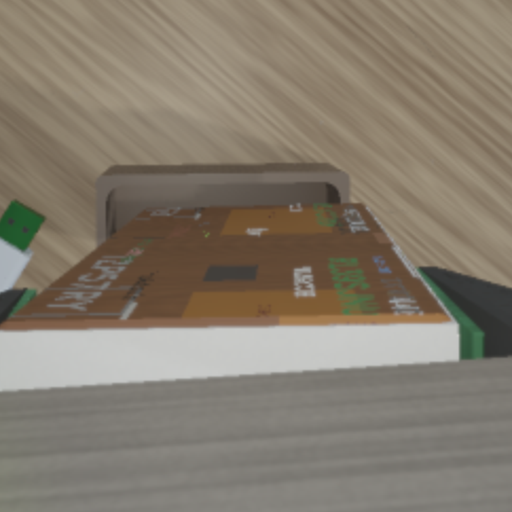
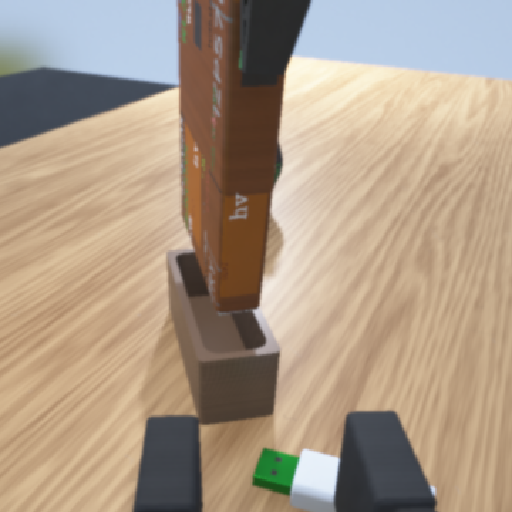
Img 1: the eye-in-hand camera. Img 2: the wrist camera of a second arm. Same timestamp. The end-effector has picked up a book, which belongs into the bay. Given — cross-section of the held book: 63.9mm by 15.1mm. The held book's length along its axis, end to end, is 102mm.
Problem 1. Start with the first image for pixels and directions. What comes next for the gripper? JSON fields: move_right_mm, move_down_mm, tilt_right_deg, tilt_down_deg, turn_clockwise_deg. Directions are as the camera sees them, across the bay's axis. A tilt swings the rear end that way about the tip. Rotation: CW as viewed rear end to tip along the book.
{"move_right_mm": -7.8, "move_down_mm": -1.8, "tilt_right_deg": 7, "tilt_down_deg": 0, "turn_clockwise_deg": 1}
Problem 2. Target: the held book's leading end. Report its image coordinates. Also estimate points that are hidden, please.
(254, 231)
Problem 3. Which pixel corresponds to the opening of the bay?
(225, 218)
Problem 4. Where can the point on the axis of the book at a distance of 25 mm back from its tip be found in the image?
(249, 251)
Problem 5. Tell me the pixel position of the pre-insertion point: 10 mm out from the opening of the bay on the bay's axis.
(226, 225)
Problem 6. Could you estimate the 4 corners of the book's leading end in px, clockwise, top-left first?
(143, 211), (364, 205), (366, 252), (144, 257)
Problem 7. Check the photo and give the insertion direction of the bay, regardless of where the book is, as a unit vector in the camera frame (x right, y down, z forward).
[-0.09, 0.00, 1.00]
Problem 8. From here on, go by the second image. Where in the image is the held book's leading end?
(216, 258)
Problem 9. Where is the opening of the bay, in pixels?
(216, 294)
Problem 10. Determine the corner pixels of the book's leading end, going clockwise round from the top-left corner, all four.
(183, 216), (214, 213), (258, 310), (219, 315)
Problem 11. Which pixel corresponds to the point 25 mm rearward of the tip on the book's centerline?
(218, 197)
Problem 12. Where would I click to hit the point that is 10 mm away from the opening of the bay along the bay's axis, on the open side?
(216, 270)
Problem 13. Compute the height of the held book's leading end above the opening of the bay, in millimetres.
11
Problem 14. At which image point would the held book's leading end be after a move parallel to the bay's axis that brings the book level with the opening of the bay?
(216, 283)
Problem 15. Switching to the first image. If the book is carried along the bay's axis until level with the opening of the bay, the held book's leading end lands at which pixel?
(251, 224)
